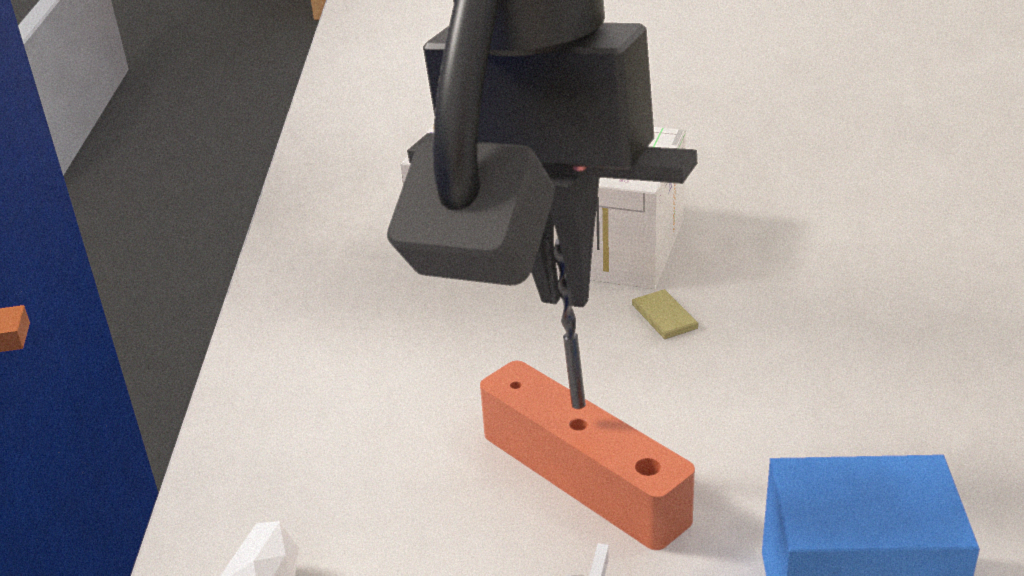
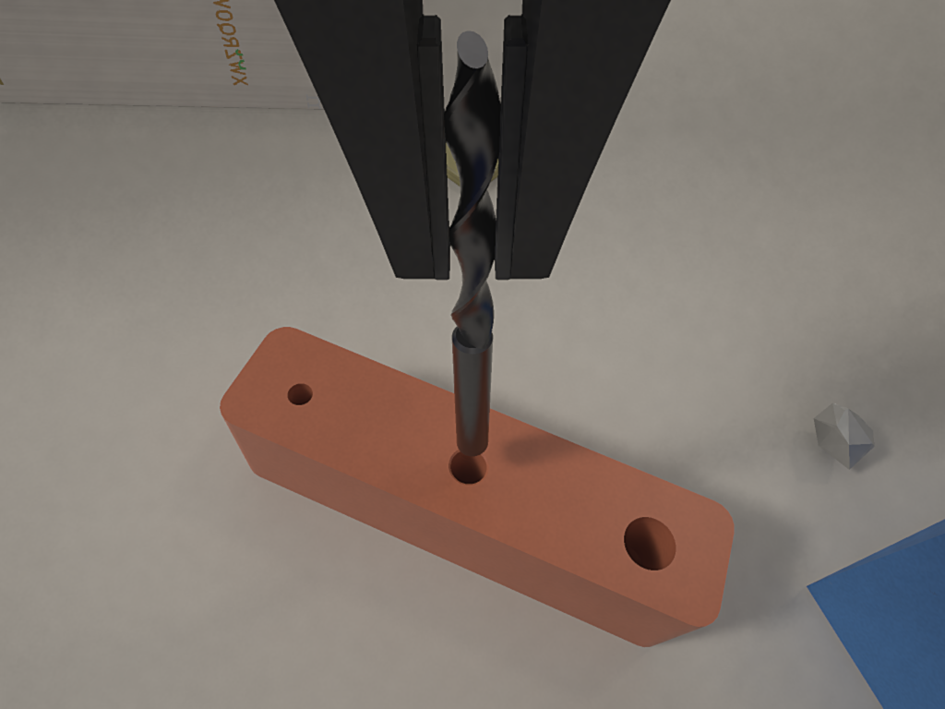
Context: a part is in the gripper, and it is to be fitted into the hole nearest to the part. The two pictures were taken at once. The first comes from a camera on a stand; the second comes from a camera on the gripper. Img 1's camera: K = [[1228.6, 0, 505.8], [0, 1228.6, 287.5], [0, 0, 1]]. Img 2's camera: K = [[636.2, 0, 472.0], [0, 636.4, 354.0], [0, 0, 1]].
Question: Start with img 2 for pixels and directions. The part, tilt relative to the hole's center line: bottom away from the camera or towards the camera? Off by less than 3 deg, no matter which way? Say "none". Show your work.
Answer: If it were straight, the part would be seen about 24° from end-on
It's seen about 26° from end-on
Its back end leans 26 - 24 = 2° away from the camera, so its bottom points towards the camera
Final answer: none
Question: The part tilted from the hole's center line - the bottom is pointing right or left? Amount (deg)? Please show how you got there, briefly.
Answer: Bottom at [472, 443]
50 mm back along its center line: [472, 257]
If it were straight, that would be at [514, 274]
The difference has a component of 44.9 px left
At about 8.38 px/mm, that's 44.9 / 8.38 = 5.4 mm
Its back end leans asin(5.4 / 50) = 6° that way, so its bottom points right
Final answer: Right, 6 deg
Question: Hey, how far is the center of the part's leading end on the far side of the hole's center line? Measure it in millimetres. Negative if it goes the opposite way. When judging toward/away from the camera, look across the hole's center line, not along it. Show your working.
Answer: Img 2: bottom at [472, 443], hole at [468, 466]
Img 1: bottom at [578, 406], hole at [578, 424]
Let g be the gap along the axis, d the offset away from img 2's camera, and s the offset to the right in img 2
s ≈ -0.4 mm
In img 2 it looks 4.2 mm out along the axis: 0.37 g + 0.93 d = 4.2
In img 1 it looks 7.3 mm out along the axis: 0.75 g + 0.53 d - 0.38 s = 7.3
Solving: g = 8.8 mm, d = 1.0 mm
Final answer: 1.0
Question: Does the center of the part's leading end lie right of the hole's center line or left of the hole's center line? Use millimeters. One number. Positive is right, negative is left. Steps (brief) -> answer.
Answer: Bottom at [472, 443], hole at [468, 466]
Gap along the axis ≈ 8.7 mm
Pushed straight in, it lands at [468, 460]
Its miss has a component of 2.0 px left
Scale that way ≈ 5.1 px/mm
Offset = 2.0 / 5.1 = 0.4 mm
Final answer: -0.4
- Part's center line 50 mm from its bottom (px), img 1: [566, 300]
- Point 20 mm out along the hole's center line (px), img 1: [577, 386]
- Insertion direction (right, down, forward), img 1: [0.06, 0.82, 0.57]
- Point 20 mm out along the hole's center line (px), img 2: [479, 422]
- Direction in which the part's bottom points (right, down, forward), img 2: [0.00, 0.56, 0.83]
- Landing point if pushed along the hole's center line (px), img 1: [579, 422]
